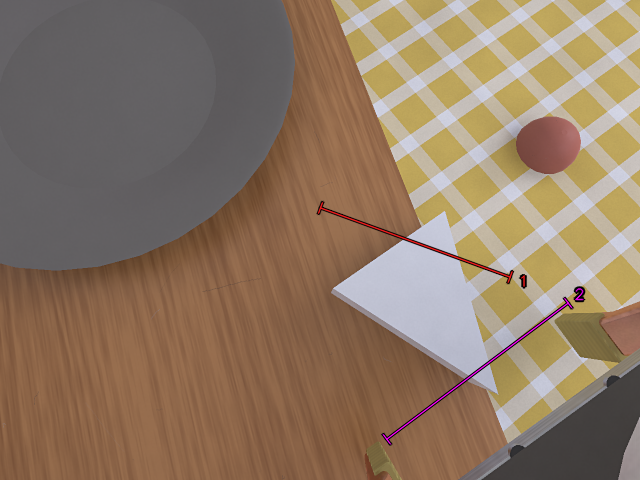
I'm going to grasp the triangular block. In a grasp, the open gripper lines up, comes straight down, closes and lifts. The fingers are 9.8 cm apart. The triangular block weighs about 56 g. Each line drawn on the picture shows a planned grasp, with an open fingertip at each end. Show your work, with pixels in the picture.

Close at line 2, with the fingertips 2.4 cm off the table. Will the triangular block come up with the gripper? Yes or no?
Open fingertips: (386, 439) and (568, 303)
Way in: clear.
The fingers overlap it by 0.4 cm from their tips.
Width at the pads: 1.5 cm
Once gripped, the pads press on it about 25° from head-on.
Weight: about 56 g
Center of mass: (415, 296), 3.7 cm horizontally from the middle of where it's gripped
The pads can hold that.
Answer: Yes
